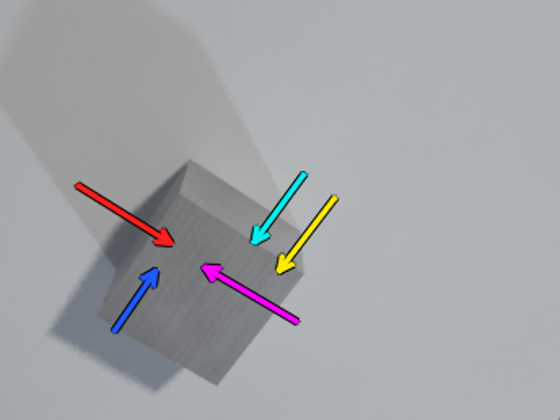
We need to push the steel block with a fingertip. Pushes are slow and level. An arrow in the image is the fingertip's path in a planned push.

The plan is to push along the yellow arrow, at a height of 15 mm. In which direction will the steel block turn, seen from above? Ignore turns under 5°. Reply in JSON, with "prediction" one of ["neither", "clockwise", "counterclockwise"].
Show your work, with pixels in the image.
The push goes from (334, 198) to (279, 270).
In the image, it goes mostly down.
The center of mass is at (203, 271). Projected to the push's height, it's at (204, 266).
The push's line passes right of the center of mass.
Pushing down, right of the center of mass, turns it clockwise.
Answer: {"prediction": "clockwise"}
